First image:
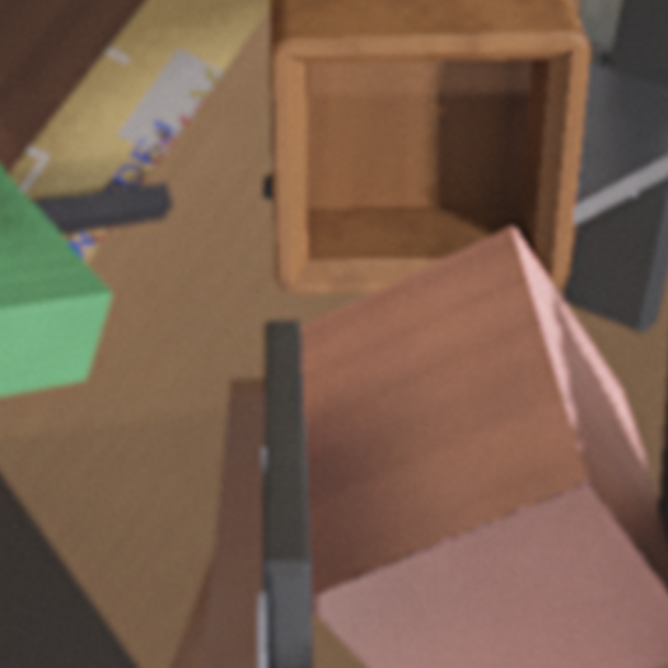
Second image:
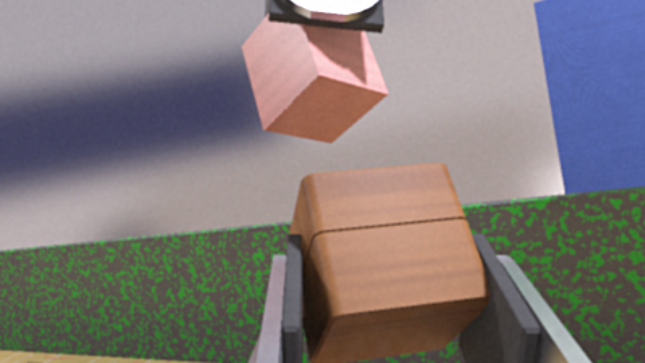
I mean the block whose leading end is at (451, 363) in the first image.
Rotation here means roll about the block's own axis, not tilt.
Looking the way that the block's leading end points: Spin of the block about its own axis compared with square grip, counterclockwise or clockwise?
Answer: counterclockwise

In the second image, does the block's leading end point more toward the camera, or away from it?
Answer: toward

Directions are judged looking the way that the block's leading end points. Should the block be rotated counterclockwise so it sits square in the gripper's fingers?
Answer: no
